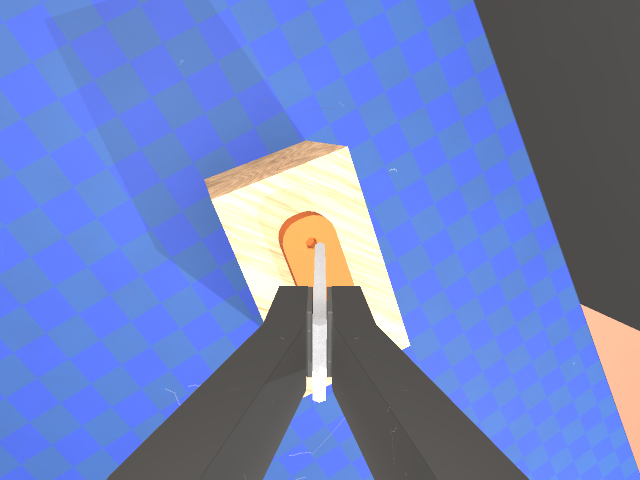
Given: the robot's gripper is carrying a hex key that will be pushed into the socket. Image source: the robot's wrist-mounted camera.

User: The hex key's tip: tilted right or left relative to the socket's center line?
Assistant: right
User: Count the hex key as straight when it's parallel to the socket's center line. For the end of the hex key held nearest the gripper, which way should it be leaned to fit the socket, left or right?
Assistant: right
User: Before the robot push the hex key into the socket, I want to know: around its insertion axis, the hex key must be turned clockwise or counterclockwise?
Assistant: Counterclockwise
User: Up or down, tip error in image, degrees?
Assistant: Up 5°
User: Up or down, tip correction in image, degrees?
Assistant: Down 5°
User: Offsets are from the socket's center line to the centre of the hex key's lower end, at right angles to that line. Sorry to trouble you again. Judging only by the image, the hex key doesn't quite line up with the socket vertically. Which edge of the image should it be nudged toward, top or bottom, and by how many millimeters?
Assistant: Bottom, 2.7 mm
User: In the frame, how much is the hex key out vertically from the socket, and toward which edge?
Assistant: 2.7 mm, toward the top edge
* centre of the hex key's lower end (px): [320, 247]
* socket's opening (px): [311, 243]
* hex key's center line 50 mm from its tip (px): [319, 310]
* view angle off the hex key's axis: 20°
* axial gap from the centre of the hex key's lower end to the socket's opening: 16.2 mm
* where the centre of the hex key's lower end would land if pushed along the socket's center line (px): [309, 237]
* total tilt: 17°
